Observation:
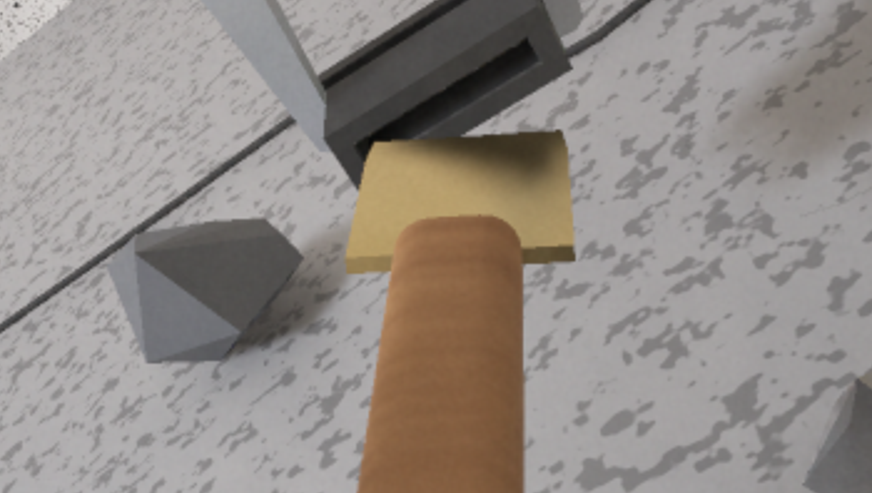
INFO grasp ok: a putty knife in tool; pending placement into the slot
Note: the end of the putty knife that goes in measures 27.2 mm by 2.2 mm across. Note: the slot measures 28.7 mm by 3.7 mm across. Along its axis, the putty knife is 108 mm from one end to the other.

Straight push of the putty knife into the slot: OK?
No. Swing the putty knife's tail end 5° right, pivoting on its leading end. Twist it 27° counterclockwise, as seen from its tail end. Shift the putty knife 2.2 mm left and 2.6 mm to the near side. Then slide it straight in.
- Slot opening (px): (446, 104)
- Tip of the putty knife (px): (467, 139)
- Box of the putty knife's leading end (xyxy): [374, 129, 561, 149]
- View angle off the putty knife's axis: 22°
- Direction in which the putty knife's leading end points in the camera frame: [0.11, -0.57, 0.81]
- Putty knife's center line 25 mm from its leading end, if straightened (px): (479, 206)
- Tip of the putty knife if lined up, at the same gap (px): (449, 125)
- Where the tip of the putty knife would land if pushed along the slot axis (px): (463, 118)
